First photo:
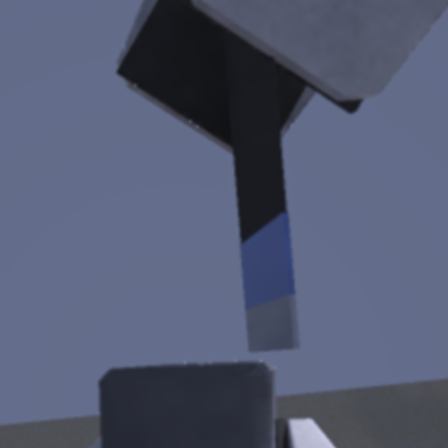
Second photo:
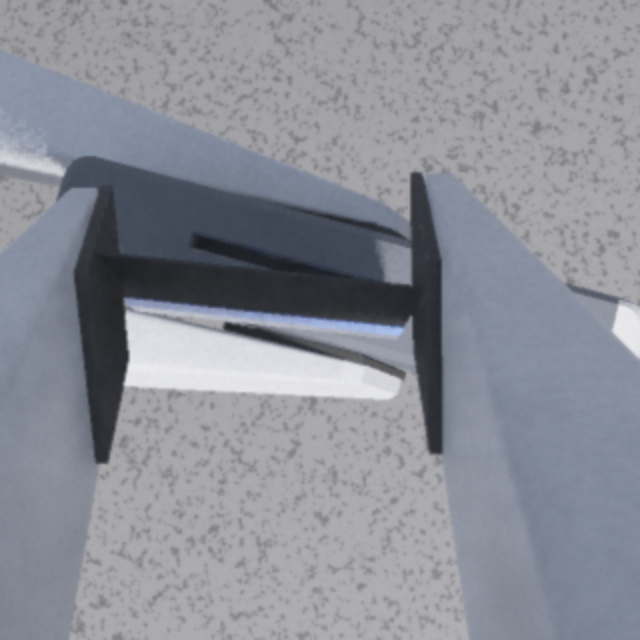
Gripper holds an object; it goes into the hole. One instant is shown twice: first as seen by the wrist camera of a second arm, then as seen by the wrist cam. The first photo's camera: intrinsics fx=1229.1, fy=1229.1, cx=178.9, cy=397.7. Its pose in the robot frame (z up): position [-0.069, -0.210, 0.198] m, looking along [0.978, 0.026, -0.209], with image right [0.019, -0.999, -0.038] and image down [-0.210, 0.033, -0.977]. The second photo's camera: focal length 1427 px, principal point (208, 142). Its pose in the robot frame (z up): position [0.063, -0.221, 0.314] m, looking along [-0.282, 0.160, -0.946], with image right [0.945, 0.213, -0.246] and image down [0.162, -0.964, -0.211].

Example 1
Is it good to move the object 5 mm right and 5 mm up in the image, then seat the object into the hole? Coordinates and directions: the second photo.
Not yet. Swing the object's back end 3 degrees down in the image, pivoting on its leading end. Roll it 9 degrees clockwise, as seen from its back end. Then make that move, and slide it straight in.

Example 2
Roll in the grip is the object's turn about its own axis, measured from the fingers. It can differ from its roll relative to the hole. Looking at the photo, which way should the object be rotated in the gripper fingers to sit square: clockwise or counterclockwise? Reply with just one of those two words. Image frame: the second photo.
counterclockwise

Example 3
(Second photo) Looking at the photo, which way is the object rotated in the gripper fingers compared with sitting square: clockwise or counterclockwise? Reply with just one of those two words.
clockwise

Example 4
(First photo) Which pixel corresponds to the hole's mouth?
(204, 363)

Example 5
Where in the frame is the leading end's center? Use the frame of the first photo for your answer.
(271, 350)

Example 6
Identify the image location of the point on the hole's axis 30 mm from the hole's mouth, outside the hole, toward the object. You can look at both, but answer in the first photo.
(192, 16)

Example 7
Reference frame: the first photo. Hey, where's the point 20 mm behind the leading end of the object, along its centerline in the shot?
(251, 110)

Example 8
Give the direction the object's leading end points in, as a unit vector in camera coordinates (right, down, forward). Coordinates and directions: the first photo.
[0.09, 1.00, 0.03]

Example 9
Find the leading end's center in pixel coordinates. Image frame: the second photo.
(265, 323)

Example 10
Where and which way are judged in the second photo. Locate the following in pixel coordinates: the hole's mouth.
(322, 275)

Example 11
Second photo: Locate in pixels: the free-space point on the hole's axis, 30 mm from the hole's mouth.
(323, 241)

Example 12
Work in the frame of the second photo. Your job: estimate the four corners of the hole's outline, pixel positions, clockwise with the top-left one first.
(195, 233), (455, 305), (452, 318), (191, 247)

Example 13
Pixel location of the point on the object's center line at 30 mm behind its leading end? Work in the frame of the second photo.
(254, 280)

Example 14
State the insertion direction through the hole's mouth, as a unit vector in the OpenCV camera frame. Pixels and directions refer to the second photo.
[0.07, 0.18, 0.98]

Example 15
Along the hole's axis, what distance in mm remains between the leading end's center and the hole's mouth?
1 mm

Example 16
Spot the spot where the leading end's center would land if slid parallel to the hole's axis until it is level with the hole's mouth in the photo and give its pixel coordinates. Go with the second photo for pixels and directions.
(265, 323)

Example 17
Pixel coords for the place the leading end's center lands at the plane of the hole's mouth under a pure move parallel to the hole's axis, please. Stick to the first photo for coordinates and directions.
(271, 361)

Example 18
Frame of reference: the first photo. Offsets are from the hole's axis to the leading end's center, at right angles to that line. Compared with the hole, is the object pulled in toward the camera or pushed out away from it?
Pulled in

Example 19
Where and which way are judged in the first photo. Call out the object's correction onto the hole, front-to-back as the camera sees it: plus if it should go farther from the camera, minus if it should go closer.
+4 mm
